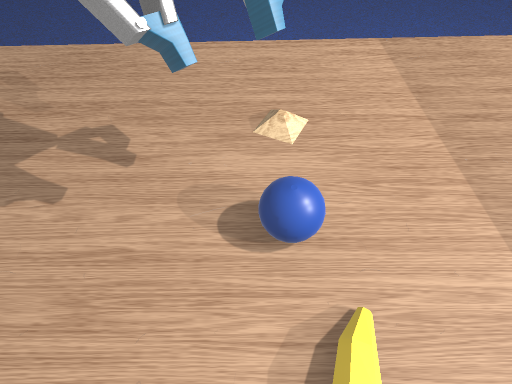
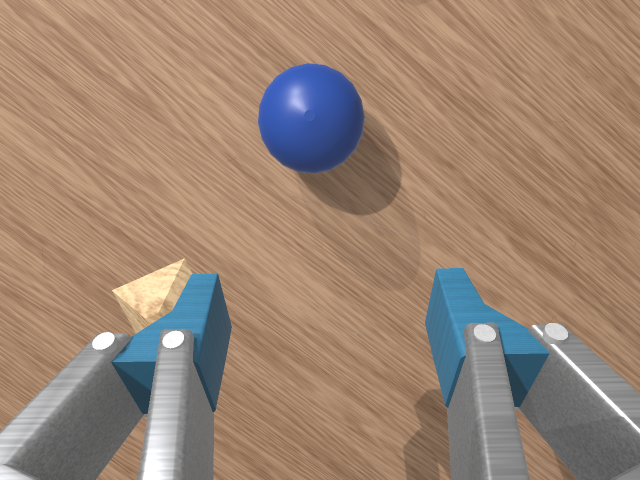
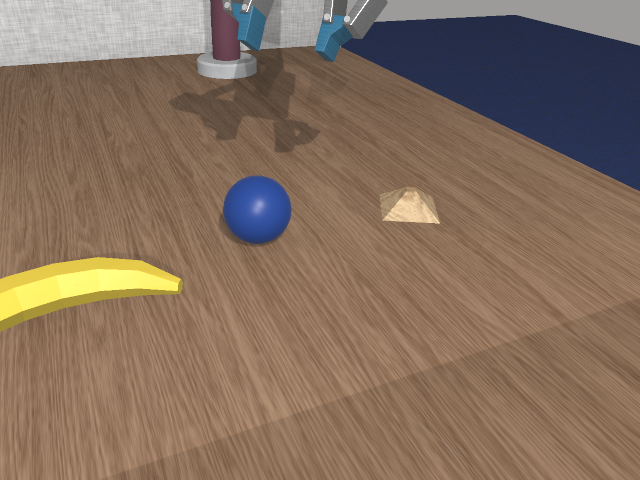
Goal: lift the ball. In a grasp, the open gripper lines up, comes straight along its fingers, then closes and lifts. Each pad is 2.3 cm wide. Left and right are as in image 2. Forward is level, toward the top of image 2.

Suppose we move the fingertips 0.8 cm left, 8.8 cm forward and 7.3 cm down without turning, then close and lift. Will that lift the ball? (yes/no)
no

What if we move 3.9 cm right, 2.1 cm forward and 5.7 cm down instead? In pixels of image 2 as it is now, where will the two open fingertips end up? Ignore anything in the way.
(355, 202) and (498, 199)
